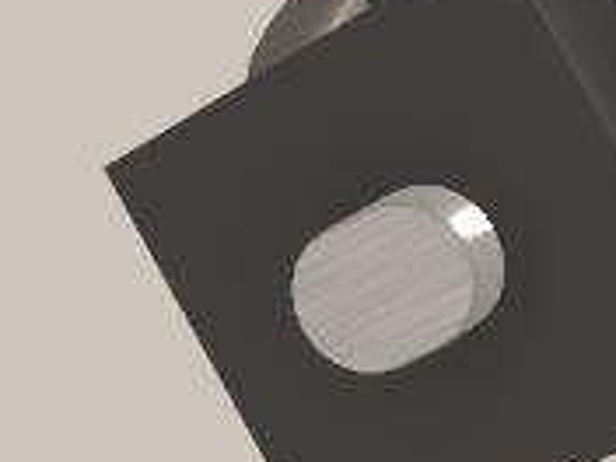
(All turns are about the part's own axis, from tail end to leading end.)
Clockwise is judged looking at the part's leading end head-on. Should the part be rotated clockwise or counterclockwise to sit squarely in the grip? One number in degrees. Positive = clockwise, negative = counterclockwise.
+10
